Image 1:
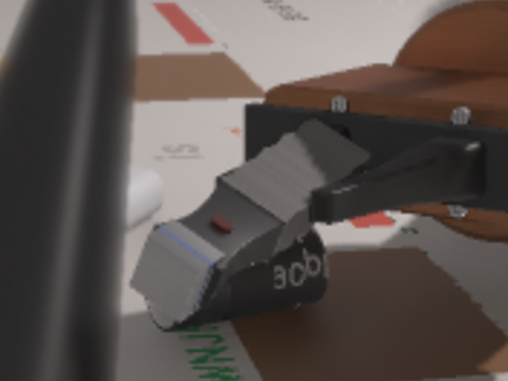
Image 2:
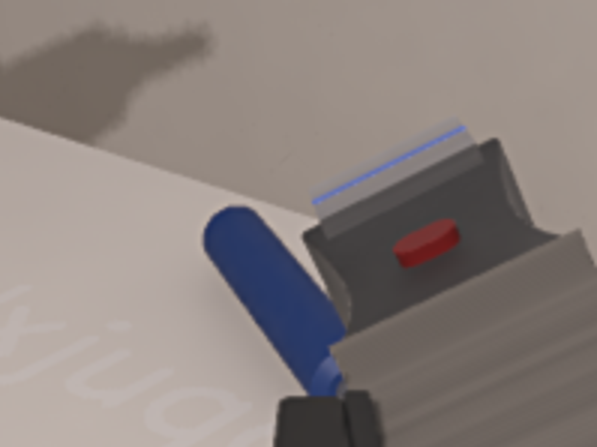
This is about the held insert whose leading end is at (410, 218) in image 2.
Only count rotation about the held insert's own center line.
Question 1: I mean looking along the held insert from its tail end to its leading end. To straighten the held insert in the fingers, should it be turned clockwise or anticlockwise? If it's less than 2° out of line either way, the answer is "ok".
Clockwise
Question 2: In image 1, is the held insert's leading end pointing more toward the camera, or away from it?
Toward
